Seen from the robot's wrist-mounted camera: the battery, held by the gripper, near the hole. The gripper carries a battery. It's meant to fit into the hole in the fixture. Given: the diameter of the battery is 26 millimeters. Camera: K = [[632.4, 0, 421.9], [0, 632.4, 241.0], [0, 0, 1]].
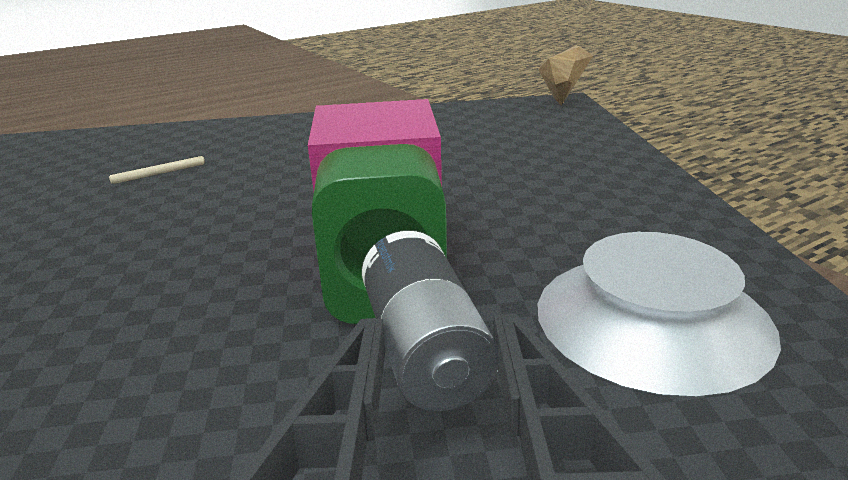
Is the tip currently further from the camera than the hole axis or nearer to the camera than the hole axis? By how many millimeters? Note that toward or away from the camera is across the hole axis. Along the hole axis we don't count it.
further, 0.5 mm
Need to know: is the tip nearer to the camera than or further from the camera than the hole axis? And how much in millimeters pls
further, 0.5 mm
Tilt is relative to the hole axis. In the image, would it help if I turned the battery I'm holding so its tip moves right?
Yes
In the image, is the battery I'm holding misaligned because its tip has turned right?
No
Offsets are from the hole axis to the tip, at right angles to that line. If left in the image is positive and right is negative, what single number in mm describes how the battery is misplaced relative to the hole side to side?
-6.1 mm
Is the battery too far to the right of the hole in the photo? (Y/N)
Y
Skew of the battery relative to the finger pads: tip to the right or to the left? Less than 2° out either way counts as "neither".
left
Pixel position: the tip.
(403, 267)
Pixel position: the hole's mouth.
(382, 252)
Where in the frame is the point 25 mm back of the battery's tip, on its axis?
(423, 312)
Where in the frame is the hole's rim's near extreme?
(378, 214)
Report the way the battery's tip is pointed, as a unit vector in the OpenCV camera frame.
[-0.25, -0.46, 0.85]
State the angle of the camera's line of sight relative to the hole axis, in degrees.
29°
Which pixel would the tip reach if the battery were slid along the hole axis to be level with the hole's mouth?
(401, 251)
